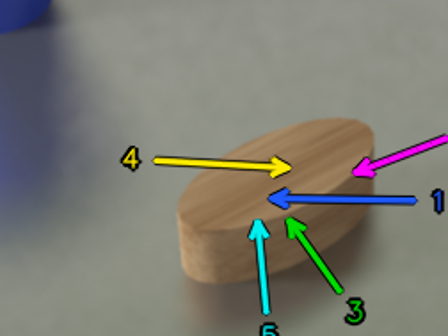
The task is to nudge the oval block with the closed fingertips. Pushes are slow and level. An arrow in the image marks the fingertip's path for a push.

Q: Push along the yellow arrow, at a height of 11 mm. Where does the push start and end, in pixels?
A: From (156, 160) to (287, 167)

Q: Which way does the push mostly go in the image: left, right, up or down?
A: right

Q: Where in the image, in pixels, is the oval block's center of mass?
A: (278, 199)

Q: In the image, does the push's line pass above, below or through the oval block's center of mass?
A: Above it

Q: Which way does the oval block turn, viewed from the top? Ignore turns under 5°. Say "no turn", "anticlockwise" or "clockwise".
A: clockwise
